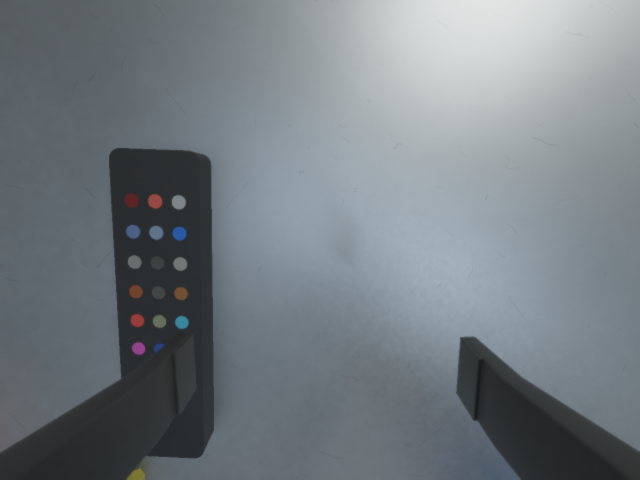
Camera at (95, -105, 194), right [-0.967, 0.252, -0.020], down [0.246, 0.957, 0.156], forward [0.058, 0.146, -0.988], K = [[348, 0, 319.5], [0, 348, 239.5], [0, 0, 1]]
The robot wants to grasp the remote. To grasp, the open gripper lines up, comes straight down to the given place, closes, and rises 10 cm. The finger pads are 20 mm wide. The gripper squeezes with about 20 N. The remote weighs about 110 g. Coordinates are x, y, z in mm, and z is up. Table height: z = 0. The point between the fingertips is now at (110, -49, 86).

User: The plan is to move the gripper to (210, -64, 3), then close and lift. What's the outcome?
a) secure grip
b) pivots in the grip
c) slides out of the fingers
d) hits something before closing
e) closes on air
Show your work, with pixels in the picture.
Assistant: Open fingertips: (77, 304) and (226, 306)
Their height above the table: 3 mm
Way in: clear.
The fingers overlap it by 16 mm from their tips.
Width at the pads: 45 mm
Once gripped, the pads press on it head-on.
Weight: about 110 g
Center of mass: (167, 308), 1 mm horizontally from the middle of where it's gripped
The pads can hold that.
Answer: a

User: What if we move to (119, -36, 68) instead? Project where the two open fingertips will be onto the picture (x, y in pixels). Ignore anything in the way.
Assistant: (199, 372) and (423, 375)
